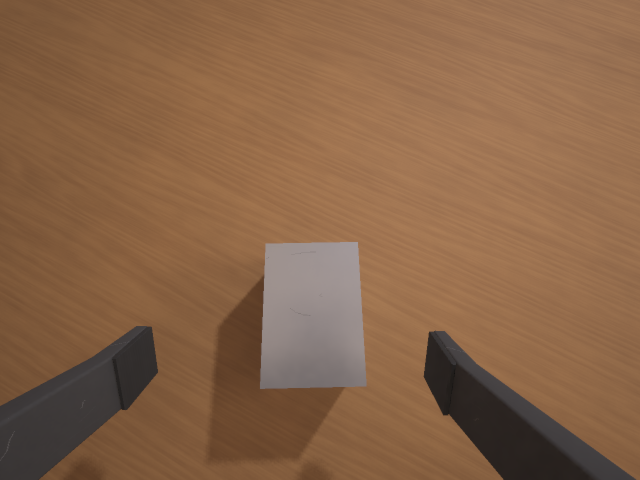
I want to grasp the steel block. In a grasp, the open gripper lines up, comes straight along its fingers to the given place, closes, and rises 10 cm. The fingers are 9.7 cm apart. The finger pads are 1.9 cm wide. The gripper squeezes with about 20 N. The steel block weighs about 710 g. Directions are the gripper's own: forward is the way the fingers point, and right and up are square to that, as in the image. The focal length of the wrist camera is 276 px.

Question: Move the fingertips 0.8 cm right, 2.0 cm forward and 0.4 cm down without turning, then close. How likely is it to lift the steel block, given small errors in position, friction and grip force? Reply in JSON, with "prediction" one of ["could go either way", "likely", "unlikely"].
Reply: {"prediction": "likely"}

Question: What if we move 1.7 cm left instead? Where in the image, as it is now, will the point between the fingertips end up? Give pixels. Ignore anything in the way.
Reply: (243, 350)

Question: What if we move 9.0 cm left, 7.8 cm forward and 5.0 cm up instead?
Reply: (153, 192)

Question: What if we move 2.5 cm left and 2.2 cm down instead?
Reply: (225, 402)

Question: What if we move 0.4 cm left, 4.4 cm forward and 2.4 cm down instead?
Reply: (292, 339)
